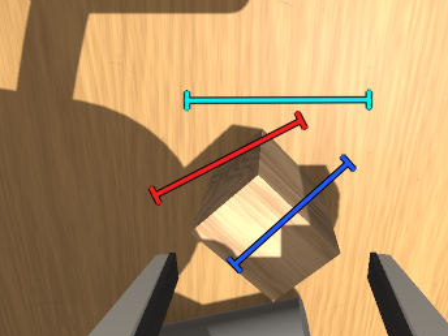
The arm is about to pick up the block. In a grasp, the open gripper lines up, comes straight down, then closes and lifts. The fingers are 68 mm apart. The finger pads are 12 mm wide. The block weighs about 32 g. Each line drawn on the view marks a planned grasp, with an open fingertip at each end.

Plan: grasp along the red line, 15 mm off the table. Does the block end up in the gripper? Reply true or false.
false
